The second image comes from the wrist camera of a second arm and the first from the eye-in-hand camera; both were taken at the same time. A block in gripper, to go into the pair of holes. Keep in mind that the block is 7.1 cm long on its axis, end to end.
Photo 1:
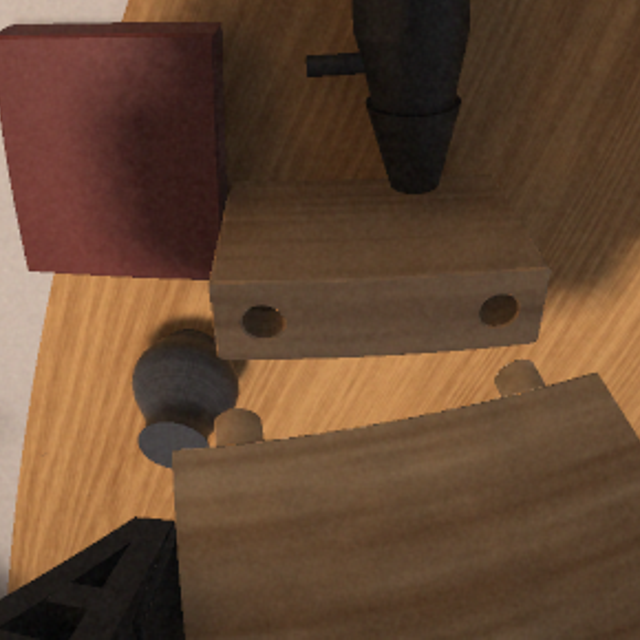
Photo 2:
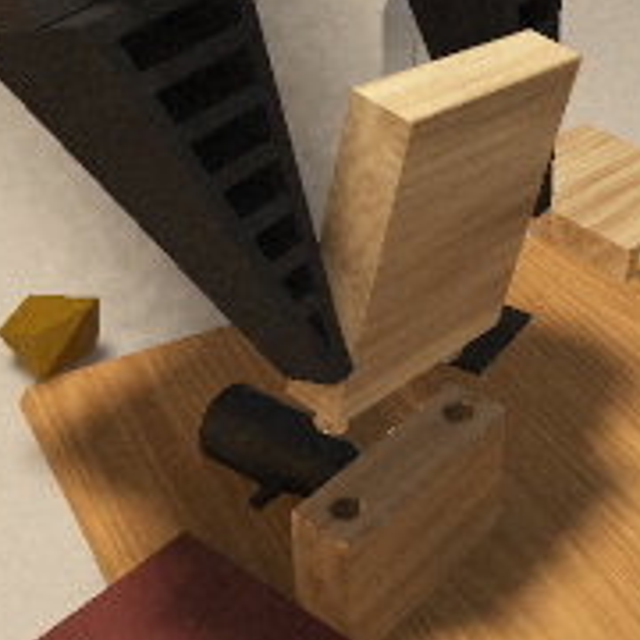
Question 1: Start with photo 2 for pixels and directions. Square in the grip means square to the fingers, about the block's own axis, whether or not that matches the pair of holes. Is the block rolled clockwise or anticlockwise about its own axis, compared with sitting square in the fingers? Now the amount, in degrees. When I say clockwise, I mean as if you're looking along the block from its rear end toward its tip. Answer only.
Clockwise, 1 degree
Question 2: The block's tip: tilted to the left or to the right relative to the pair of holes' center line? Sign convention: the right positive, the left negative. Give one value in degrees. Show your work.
Tip at (390, 387)
50 mm back along its center line: (448, 175)
If it were straight, that would be at (391, 172)
The difference has a component of 56.7 px to the right
At about 5.52 px/mm, that's 56.7 / 5.52 = 10.3 mm
Its rear end leans asin(10.3 / 50) = 12° that way, so its tip points to the left
So: -12
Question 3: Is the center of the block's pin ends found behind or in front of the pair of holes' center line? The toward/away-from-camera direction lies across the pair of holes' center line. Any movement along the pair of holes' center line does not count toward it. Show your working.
Photo 2: tip at (390, 387), pair of holes at (404, 457)
Photo 1: tip at (380, 398), pair of holes at (383, 319)
Let g be the gap along the axis, d the offset away from photo 2's camera, and s the offset to the right in photo 2
s ≈ -3.0 mm
In photo 2 it looks 14.1 mm out along the axis: 0.74 g + 0.67 d = 14.1
In photo 1 it looks 10.6 mm out along the axis: 0.62 g - 0.37 d + 0.69 s = 10.6
Solving: g = 19.9 mm, d = -0.9 mm
So: In front
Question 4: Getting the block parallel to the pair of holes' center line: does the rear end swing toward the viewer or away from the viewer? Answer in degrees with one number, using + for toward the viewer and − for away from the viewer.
1
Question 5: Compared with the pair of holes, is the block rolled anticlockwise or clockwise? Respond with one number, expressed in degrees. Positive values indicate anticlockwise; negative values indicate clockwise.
1
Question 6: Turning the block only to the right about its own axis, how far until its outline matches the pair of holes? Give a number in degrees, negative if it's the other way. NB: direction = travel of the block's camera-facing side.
-1
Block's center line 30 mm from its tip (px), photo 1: (449, 600)
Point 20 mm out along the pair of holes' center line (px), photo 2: (405, 384)
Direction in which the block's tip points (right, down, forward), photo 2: [-0.25, 0.80, 0.55]
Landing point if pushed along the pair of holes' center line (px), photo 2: (390, 460)
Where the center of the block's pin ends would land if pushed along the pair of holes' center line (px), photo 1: (367, 311)
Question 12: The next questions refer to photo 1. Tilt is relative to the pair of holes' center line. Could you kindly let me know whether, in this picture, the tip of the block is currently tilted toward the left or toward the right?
The tip is tilted toward the left.
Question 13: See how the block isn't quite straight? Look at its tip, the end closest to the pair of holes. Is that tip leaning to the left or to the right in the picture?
Left
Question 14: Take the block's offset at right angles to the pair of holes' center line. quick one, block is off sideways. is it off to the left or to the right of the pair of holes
to the left
